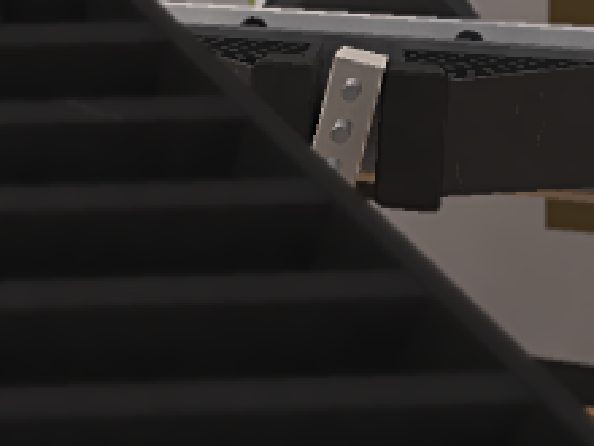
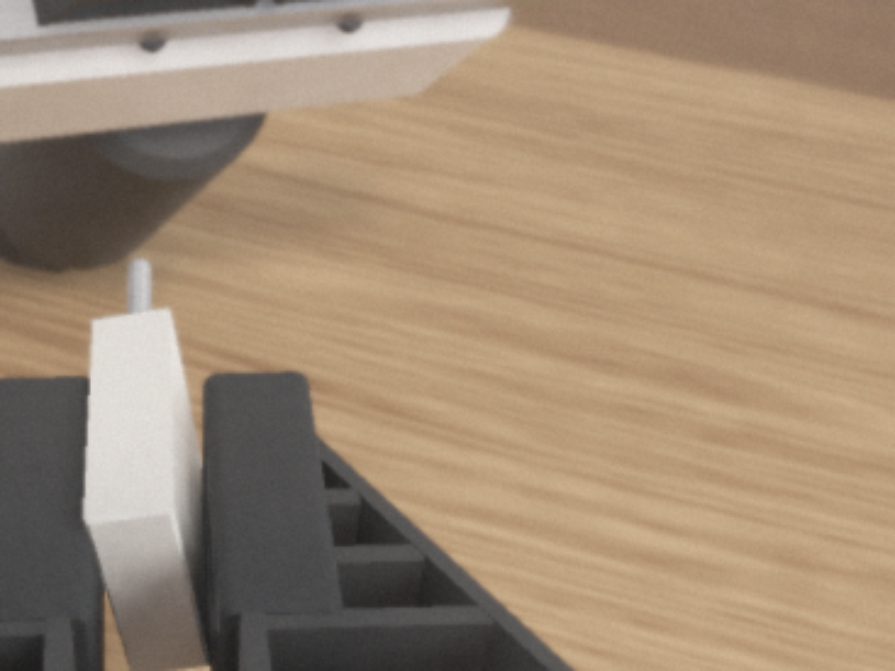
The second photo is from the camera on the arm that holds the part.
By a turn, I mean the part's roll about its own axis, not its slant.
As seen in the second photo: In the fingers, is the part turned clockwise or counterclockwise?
counterclockwise
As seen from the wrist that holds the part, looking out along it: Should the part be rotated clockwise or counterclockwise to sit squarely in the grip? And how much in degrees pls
clockwise, 10°
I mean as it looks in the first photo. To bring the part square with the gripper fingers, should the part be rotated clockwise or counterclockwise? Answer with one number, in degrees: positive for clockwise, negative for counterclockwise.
-10
